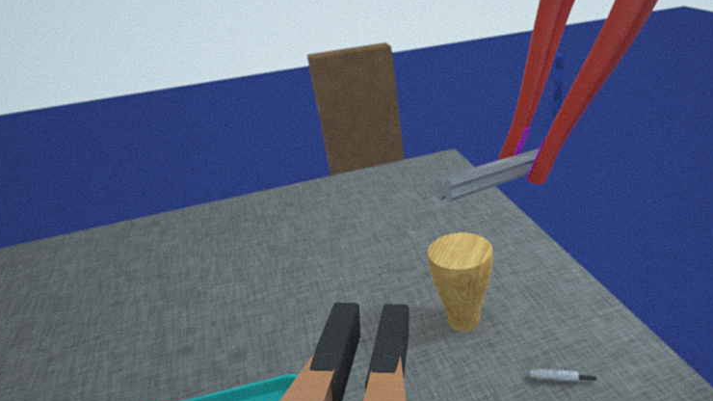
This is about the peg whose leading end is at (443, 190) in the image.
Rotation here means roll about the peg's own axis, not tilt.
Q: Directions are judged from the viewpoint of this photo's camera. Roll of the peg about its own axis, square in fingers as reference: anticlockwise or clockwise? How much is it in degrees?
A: 22.4° clockwise
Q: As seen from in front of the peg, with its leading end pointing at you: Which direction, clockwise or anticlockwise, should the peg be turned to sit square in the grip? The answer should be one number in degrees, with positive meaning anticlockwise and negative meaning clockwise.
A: 22.4
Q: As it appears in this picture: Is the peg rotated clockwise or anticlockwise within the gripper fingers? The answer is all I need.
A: Clockwise
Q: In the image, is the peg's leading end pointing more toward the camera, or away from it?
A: Toward
